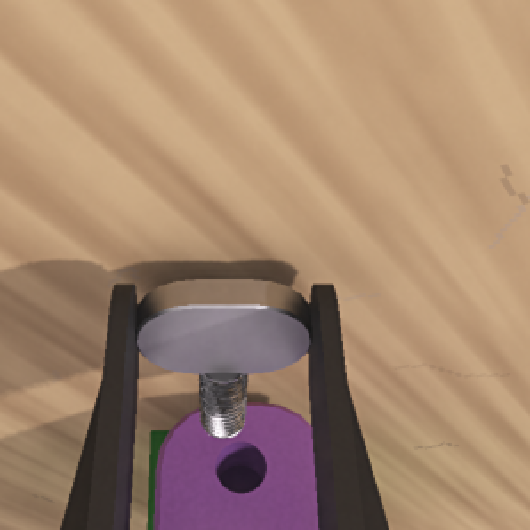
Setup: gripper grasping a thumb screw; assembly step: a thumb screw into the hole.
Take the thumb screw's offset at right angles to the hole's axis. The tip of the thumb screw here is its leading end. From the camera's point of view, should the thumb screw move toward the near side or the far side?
Toward the near side.
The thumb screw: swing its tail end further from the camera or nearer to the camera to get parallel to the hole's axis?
nearer
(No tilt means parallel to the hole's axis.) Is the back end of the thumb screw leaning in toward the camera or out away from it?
away
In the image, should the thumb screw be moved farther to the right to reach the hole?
Yes
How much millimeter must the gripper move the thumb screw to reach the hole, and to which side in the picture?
2.5 mm to the right
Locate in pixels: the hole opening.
(241, 467)
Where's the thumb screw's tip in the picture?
(222, 418)
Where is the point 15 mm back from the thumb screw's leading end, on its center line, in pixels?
(223, 355)
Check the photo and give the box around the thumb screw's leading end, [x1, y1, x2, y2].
[200, 397, 245, 439]
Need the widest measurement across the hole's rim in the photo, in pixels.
52
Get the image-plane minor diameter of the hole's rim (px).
51
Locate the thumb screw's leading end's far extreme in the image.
(223, 397)
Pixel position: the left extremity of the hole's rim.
(215, 466)
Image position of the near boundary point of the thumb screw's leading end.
(222, 439)
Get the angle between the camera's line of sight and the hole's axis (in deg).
18
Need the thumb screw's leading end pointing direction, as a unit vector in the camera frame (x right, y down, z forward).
[0.00, 0.71, 0.71]
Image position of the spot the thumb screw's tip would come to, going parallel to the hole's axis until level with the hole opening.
(222, 450)
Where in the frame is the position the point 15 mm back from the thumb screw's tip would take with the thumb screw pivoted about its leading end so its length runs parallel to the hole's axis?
(222, 370)
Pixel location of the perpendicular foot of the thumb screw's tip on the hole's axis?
(242, 436)
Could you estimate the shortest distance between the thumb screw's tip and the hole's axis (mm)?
3.4
